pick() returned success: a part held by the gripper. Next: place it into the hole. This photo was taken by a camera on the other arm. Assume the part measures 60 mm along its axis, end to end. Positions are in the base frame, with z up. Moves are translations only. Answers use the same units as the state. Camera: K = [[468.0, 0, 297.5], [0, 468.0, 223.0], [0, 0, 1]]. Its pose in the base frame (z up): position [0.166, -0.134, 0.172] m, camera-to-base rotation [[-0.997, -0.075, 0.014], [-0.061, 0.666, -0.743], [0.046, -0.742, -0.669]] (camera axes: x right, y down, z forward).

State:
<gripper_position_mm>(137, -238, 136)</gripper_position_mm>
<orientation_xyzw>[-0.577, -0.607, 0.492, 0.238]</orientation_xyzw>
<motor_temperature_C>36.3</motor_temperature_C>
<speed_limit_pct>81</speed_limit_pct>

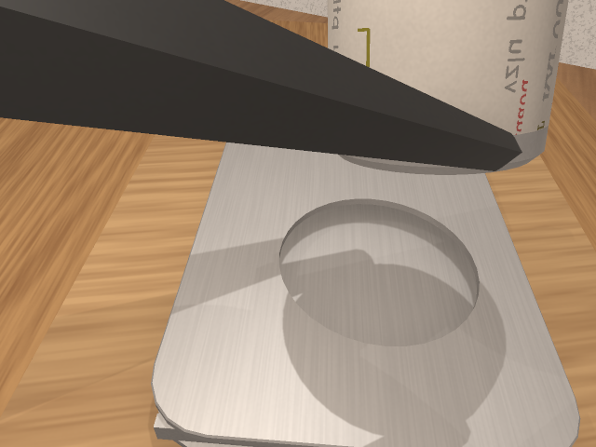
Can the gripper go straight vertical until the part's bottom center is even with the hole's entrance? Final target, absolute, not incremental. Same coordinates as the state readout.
(137, -238, 99)
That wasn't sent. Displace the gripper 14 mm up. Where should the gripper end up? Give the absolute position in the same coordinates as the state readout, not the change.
(137, -238, 150)
